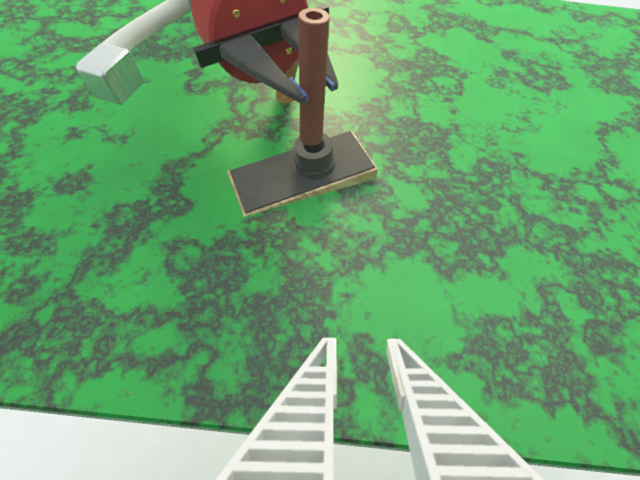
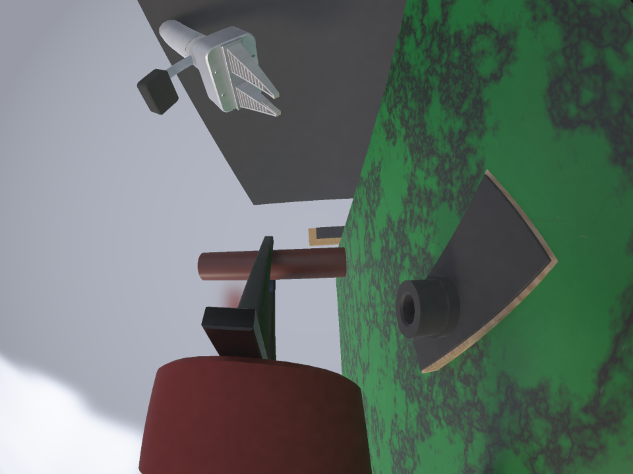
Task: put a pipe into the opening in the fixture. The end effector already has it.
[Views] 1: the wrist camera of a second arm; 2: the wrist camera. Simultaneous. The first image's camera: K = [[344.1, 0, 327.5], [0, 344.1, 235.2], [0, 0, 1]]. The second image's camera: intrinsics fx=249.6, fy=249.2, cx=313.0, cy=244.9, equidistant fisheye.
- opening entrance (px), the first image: (313, 144)
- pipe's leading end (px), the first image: (311, 137)
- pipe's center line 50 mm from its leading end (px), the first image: (312, 72)
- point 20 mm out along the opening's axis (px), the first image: (311, 126)
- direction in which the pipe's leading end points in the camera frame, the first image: [-0.06, 0.53, 0.84]
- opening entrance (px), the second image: (406, 309)
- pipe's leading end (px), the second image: (344, 262)
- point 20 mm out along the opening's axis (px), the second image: (372, 311)
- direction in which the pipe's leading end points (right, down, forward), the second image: [1.00, -0.04, -0.01]
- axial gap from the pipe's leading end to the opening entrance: 33.9 mm
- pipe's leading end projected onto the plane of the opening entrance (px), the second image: (401, 261)
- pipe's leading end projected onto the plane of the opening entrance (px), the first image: (314, 169)
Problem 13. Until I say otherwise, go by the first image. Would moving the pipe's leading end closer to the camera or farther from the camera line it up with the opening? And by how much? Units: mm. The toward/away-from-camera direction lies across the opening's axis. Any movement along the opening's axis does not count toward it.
farther, 28.0 mm
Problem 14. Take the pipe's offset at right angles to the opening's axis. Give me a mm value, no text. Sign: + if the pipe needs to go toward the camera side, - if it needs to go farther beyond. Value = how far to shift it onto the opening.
-28.0
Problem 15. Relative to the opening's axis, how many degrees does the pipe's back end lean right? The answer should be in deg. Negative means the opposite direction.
5
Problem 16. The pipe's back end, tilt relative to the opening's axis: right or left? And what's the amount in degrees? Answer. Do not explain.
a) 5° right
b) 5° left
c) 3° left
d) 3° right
a
